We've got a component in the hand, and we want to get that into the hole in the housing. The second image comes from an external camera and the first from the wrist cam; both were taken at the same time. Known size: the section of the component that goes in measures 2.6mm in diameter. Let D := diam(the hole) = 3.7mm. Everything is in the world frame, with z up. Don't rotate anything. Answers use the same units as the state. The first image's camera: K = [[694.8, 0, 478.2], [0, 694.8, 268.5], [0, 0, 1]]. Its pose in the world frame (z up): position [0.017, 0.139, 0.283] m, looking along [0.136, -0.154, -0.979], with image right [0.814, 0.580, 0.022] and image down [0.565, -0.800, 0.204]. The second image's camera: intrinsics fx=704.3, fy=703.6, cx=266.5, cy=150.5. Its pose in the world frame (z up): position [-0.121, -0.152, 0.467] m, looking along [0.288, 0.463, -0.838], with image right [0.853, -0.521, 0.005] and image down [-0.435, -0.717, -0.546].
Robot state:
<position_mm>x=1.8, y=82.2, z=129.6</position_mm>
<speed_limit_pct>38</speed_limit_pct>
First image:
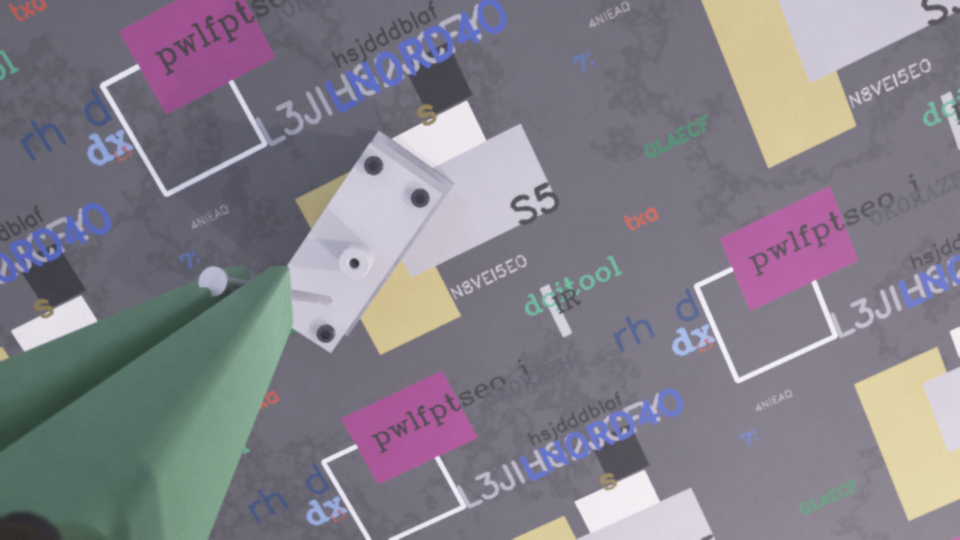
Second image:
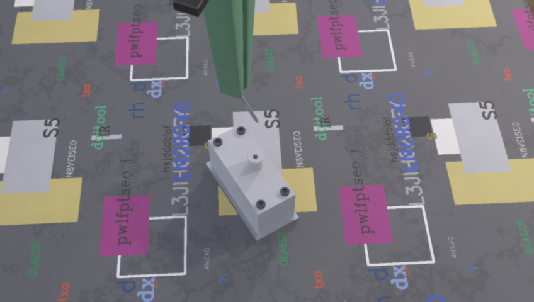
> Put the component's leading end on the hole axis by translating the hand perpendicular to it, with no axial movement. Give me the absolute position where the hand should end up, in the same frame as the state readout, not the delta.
x=0.2, y=84.1, z=129.6

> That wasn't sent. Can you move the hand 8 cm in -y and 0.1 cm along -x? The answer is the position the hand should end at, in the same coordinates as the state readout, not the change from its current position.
x=0.8, y=2.2, z=129.6
